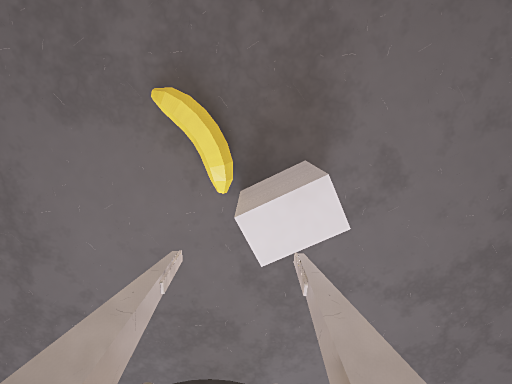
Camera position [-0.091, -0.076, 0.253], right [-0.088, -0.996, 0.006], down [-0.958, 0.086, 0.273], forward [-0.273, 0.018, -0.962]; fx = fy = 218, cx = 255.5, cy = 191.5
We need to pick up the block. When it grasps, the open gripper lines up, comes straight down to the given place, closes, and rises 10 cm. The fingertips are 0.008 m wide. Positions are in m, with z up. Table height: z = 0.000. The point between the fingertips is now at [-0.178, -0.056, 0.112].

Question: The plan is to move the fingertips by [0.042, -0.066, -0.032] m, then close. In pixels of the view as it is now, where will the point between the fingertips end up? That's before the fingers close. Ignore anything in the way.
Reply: [315, 183]

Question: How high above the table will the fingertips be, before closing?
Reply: 0.080 m

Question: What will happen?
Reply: It slips out as the fingers close.

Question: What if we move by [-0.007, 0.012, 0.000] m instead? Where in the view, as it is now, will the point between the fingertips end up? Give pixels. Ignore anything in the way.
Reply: [223, 266]

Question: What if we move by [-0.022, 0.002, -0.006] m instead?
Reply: [238, 277]

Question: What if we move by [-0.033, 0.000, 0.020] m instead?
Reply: [241, 314]

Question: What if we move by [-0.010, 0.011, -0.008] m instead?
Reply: [226, 263]
